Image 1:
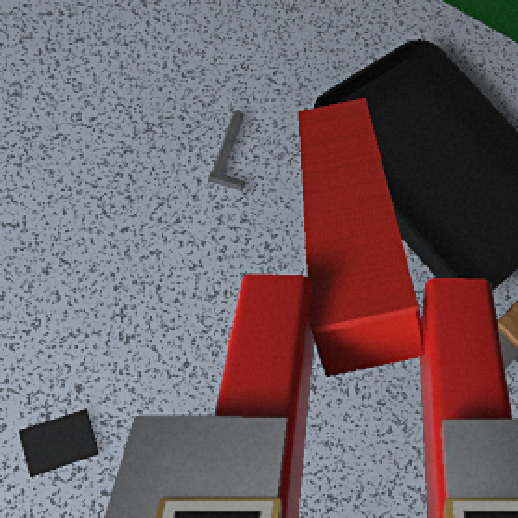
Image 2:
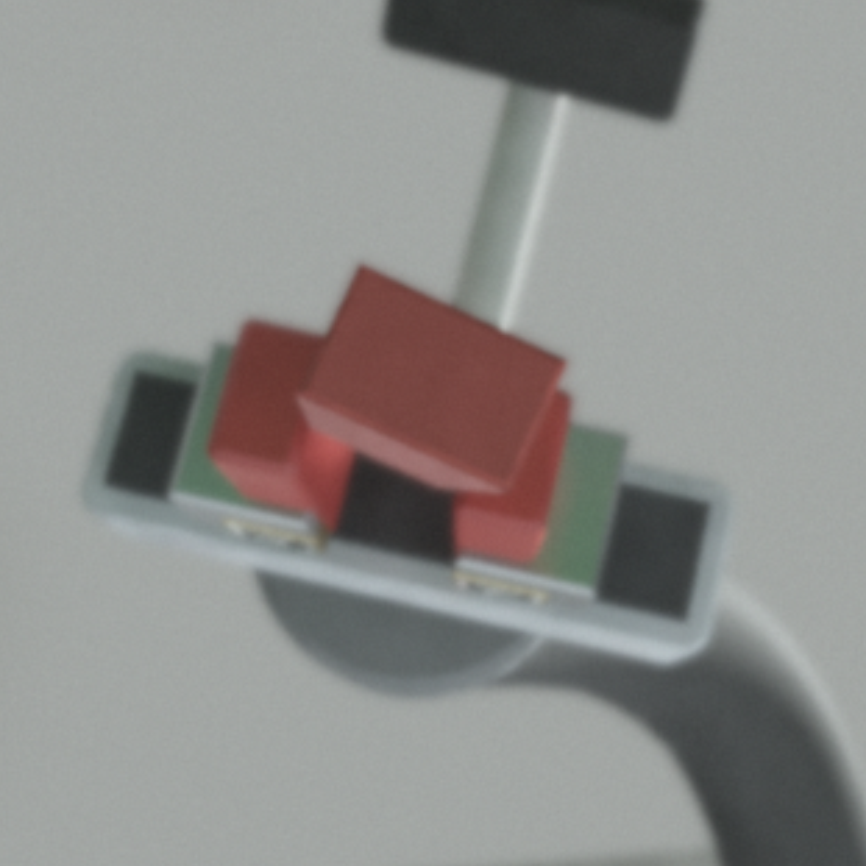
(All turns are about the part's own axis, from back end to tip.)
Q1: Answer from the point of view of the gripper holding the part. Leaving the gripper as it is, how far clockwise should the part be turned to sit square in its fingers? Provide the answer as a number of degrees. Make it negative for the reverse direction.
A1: +12
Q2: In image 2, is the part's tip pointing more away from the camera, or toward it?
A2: toward
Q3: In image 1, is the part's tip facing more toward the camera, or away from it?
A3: away
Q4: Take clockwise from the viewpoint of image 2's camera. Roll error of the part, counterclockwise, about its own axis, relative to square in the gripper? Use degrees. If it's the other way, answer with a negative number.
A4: -12
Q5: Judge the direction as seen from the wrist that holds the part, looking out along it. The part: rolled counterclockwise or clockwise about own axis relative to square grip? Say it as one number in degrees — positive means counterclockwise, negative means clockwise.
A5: +12
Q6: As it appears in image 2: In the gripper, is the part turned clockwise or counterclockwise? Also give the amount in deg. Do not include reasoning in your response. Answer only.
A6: clockwise, 12°
